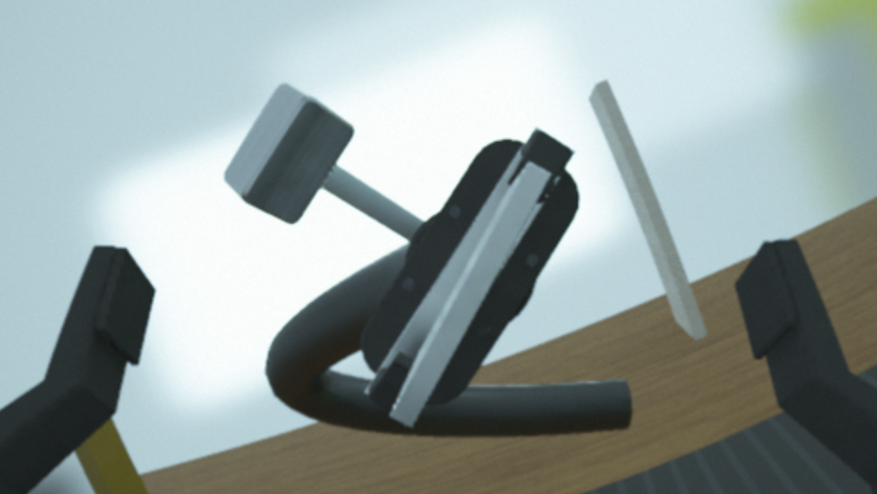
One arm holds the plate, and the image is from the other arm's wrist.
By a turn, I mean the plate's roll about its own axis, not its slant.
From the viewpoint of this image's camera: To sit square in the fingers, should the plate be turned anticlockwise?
No
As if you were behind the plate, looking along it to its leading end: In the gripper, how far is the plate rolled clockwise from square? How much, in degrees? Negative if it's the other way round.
4.1
